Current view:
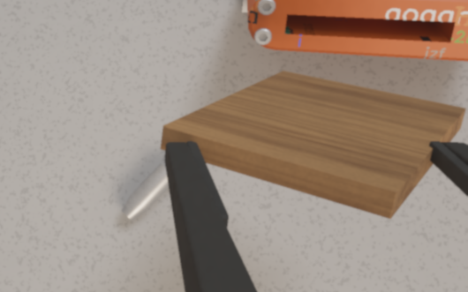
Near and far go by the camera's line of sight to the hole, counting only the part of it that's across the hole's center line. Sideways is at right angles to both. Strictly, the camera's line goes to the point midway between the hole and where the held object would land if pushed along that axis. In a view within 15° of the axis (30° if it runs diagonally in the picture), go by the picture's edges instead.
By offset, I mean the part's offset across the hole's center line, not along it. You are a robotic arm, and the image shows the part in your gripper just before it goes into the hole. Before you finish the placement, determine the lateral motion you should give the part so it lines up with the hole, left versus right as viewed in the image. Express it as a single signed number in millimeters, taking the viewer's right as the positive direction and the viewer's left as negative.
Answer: +8.4 mm
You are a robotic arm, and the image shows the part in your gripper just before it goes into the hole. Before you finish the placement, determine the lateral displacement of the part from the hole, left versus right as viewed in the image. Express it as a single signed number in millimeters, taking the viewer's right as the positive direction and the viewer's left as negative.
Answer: -8.4 mm
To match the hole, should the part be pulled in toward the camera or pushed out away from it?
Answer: Pulled in
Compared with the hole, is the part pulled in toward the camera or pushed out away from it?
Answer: Pushed out
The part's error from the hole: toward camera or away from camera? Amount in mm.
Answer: Away from camera, 6.1 mm.
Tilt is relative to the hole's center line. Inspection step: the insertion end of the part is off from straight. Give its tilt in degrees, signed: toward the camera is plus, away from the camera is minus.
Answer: -19°
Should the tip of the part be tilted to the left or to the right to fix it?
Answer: The tip should be tilted to the left.
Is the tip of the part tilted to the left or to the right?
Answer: The tip is tilted to the right.
